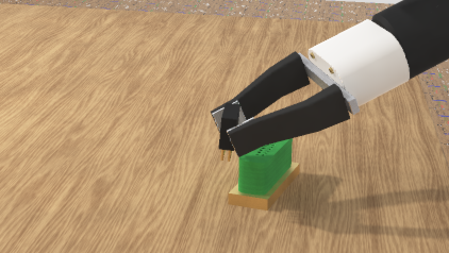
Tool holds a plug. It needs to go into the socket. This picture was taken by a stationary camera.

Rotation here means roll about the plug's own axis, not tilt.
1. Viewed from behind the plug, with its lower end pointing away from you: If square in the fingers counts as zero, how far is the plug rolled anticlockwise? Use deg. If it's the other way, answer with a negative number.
-23.8
